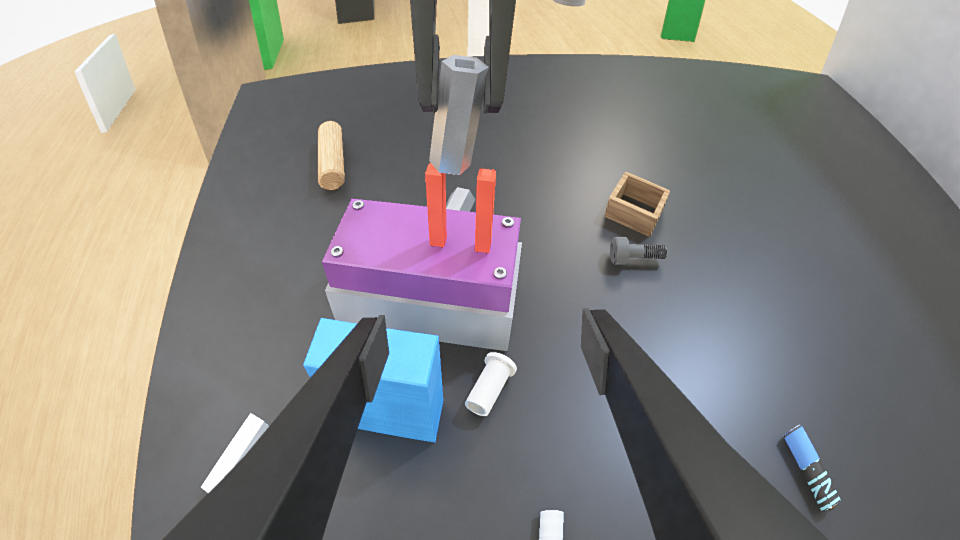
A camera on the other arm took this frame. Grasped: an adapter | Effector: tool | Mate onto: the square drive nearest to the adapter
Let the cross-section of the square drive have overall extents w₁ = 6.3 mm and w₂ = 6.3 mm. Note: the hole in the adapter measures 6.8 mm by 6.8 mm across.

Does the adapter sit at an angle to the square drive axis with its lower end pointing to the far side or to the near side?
Near side
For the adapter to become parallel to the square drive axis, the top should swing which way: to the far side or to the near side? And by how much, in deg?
2° to the near side
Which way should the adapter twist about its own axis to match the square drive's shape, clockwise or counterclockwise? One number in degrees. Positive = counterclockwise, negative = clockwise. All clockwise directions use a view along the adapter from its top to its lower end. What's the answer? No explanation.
-9
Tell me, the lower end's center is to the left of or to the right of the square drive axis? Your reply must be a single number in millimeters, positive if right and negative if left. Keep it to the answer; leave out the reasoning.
+5.3
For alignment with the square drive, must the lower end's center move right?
No
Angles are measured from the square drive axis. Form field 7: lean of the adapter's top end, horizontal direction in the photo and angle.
Right, 8°
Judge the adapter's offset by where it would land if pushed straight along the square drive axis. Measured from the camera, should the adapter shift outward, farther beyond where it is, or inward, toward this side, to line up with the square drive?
Outward
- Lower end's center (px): (449, 163)
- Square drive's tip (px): (435, 166)
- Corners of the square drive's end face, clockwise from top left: (429, 161), (443, 163), (440, 171), (426, 170)
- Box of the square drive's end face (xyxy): [426, 161, 443, 171]
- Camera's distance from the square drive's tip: 18.0 cm
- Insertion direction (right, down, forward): [-0.02, 0.65, 0.76]
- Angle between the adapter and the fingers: 42°
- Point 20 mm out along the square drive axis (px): (433, 120)
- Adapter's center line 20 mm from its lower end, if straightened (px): (449, 117)
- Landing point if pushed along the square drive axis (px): (449, 168)
